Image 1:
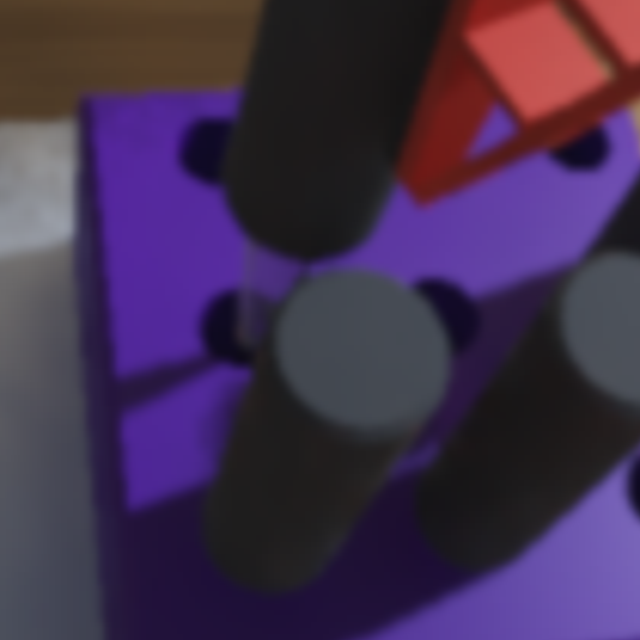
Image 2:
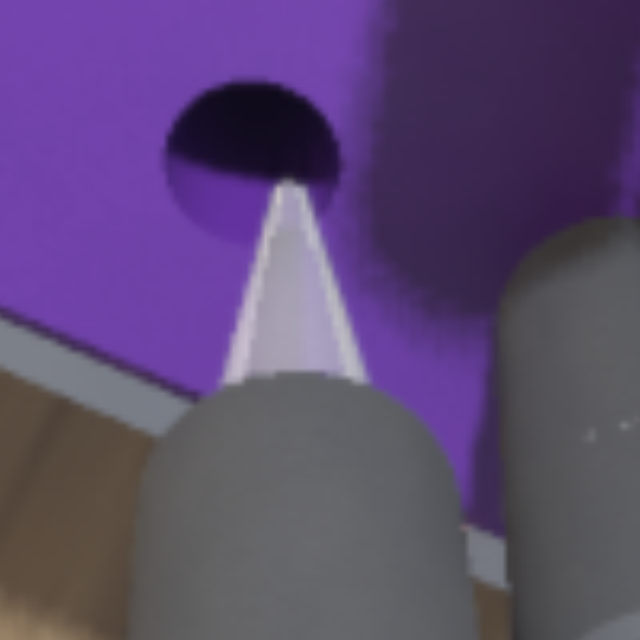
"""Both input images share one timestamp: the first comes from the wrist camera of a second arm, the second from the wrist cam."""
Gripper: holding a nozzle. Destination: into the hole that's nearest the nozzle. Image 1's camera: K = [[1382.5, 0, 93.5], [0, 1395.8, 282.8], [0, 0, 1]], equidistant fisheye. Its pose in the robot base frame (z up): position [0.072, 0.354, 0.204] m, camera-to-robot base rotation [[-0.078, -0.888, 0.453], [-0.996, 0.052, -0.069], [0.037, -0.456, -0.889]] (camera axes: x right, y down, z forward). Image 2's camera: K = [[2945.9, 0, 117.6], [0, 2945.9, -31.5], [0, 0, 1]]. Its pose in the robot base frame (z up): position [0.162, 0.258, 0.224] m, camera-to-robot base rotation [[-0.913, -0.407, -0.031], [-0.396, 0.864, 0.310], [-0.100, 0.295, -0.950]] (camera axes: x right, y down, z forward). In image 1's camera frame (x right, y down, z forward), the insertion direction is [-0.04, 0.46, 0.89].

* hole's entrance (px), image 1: (241, 328)
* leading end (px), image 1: (247, 339)
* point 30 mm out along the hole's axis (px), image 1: (279, 206)
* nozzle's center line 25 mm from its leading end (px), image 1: (279, 253)
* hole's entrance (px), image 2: (252, 163)
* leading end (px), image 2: (289, 197)
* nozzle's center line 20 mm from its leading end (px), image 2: (293, 338)
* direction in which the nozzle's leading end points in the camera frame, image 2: [0.04, -0.32, 0.94]
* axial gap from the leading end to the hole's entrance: 2.7 mm
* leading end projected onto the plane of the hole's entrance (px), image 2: (291, 182)
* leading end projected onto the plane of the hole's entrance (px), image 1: (244, 348)
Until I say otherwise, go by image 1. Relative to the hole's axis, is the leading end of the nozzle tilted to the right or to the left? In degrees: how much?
1° left
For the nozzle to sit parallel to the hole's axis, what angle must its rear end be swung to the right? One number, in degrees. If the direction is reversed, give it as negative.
-1
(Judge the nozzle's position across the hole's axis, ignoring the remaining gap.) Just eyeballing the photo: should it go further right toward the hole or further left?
It should go further left.
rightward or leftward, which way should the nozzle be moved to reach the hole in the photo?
leftward
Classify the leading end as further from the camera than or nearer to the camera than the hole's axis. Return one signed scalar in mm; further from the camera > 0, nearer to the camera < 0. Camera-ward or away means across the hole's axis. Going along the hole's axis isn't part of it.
-2.6
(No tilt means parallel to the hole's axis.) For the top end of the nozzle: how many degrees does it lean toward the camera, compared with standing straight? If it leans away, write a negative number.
+3°
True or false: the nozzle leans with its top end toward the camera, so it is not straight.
True
